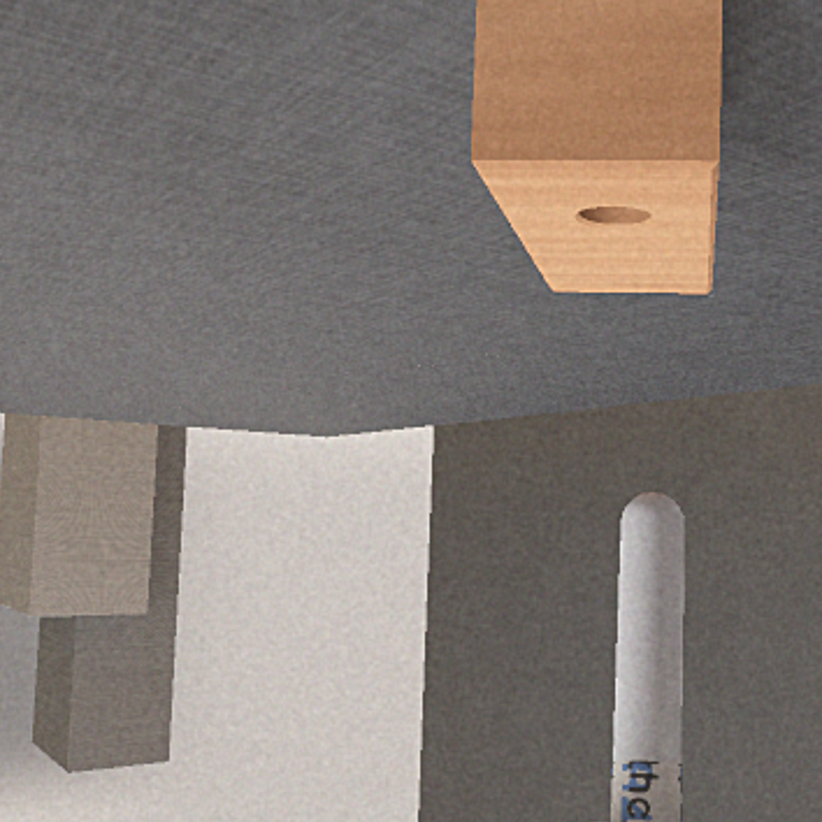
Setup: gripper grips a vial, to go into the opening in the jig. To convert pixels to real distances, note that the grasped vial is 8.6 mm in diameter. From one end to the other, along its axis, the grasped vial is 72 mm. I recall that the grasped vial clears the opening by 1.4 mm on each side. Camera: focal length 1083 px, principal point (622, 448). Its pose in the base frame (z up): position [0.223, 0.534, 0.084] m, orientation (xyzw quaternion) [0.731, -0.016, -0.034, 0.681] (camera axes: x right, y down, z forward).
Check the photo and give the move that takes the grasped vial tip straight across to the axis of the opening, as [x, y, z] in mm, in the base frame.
[-7.8, -16.5, 0.0]

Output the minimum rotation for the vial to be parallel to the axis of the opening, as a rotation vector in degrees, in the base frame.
[16, -1, 0]

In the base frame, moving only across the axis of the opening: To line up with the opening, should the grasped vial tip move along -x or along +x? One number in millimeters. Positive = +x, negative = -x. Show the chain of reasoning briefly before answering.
Move right ≈ -6.7 mm, along [1.00, -0.06, 0.00]
Move farther from the camera ≈ 17.0 mm, along [-0.06, -1.00, 0.00]
x: -6.7 × 1.0 + 17.0 × -0.06 = -7.7 mm
Answer: -7.7

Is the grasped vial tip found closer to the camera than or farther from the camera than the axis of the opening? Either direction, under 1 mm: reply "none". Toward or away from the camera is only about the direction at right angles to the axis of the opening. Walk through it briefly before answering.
Tip at (653, 494), opening at (615, 218)
Gap along the axis ≈ 43.5 mm
Pushed straight in, it lands at (661, 185)
Its miss has a component of 33.8 px closer to the camera
Scale that way ≈ 1.99 px/mm
Offset = 33.8 / 1.99 = 17.0 mm
Answer: Closer

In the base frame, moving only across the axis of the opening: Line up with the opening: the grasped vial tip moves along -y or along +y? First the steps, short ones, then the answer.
Move right ≈ -6.7 mm, along [1.00, -0.06, 0.00]
Move farther from the camera ≈ 17.0 mm, along [-0.06, -1.00, 0.00]
y: -6.7 × -0.06 + 17.0 × -1.0 = -16.6 mm
Answer: -y

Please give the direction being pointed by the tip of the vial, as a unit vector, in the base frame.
[-0.01, -0.28, -0.96]

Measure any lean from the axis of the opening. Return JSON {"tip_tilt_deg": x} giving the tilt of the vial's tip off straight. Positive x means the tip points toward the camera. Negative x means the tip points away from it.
{"tip_tilt_deg": -16}

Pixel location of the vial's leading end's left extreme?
(639, 494)

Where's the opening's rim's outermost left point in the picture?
(578, 217)

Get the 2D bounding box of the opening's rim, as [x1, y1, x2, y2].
[578, 207, 651, 228]

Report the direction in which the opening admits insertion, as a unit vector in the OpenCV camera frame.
[0.03, -1.00, 0.07]

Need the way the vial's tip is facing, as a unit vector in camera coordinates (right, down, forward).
[0.03, -0.94, 0.35]

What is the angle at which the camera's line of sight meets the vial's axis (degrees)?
72

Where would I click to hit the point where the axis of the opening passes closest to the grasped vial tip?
(607, 496)
